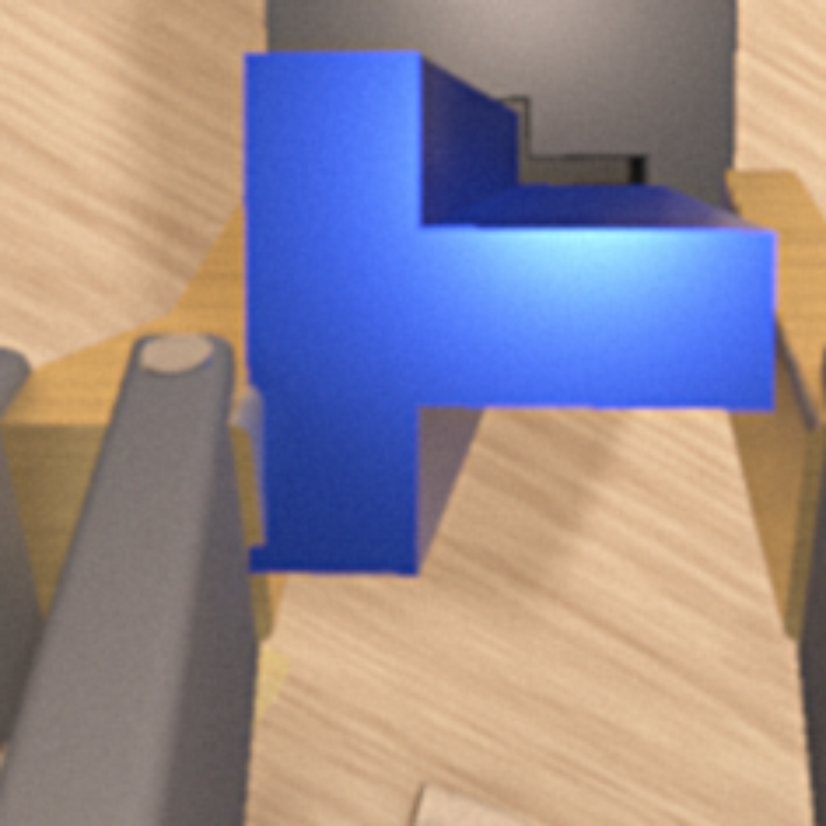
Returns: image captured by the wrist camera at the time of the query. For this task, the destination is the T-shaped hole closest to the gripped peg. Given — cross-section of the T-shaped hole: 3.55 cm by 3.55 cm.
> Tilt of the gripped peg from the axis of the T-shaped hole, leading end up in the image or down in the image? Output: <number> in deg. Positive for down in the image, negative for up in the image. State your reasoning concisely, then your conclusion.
Leading end at (555, 220)
50 mm back along its center line: (545, 240)
If it were straight, that would be at (565, 295)
The difference has a component of 53.9 px up in the image
At about 7.66 px/mm, that's 53.9 / 7.66 = 7.0 mm
Its tail end leans asin(7.0 / 50) = 8° that way, so its leading end points down in the image
Answer: 8

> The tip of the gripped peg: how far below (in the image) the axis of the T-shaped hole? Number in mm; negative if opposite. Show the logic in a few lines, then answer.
Leading end at (555, 220), T-shaped hole at (555, 189)
Gap along the axis ≈ 46.2 mm
Pushed straight in, it lands at (549, 176)
Its miss has a component of 13.1 px up in the image
Scale that way ≈ 4.93 px/mm
Offset = 13.1 / 4.93 = 2.7 mm
Answer: -2.7

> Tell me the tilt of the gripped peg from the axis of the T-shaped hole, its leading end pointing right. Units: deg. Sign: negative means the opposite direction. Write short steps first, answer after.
Leading end at (555, 220)
50 mm back along its center line: (545, 240)
If it were straight, that would be at (565, 295)
The difference has a component of 19.9 px left
At about 7.87 px/mm, that's 19.9 / 7.87 = 2.5 mm
Its tail end leans asin(2.5 / 50) = 3° that way, so its leading end points right
Answer: 3
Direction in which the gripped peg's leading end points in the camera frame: [0.05, -0.07, 1.00]
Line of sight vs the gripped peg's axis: 3°
